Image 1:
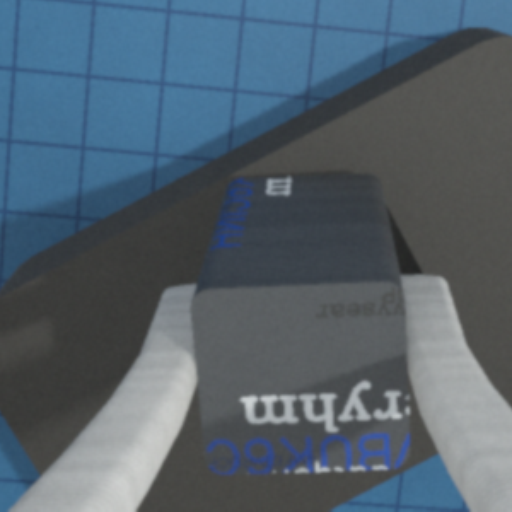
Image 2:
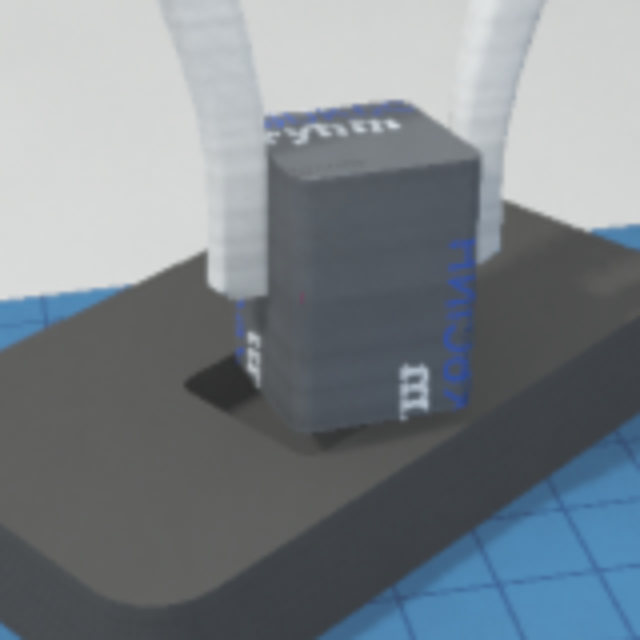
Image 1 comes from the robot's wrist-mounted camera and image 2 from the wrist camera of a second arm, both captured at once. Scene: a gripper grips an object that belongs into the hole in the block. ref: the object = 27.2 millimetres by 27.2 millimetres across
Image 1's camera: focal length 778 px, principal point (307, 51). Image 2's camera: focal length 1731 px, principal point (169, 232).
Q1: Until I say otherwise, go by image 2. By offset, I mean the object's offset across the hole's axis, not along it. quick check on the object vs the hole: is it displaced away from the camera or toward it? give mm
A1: toward the camera, 3.3 mm
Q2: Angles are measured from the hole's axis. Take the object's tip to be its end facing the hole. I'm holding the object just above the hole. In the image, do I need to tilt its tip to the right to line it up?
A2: Yes
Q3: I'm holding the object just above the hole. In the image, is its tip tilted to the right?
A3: No
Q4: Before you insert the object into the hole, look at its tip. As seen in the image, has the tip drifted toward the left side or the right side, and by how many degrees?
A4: The left side, 2 degrees
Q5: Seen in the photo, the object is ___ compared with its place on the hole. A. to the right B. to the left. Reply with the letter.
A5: A
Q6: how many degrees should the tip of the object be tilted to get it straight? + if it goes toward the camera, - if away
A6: -6°
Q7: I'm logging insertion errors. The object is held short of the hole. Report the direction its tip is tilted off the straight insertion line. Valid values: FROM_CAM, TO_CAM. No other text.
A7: TO_CAM
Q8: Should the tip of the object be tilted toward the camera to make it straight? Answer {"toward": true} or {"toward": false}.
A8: {"toward": false}
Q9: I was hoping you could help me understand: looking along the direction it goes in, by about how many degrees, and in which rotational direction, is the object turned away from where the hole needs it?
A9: 25° clockwise
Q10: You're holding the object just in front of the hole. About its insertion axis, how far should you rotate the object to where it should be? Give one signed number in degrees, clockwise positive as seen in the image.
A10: -25°
